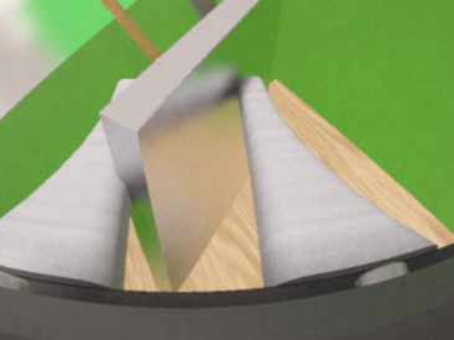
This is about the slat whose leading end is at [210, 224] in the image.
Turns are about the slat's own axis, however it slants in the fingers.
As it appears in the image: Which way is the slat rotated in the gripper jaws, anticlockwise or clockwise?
Clockwise
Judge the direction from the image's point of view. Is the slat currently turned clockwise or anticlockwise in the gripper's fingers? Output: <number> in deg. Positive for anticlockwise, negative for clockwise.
-31
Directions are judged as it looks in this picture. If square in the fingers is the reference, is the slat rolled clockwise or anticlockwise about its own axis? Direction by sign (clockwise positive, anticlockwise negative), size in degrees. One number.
31
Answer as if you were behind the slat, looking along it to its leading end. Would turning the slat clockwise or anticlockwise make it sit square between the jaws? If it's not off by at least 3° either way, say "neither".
Anticlockwise
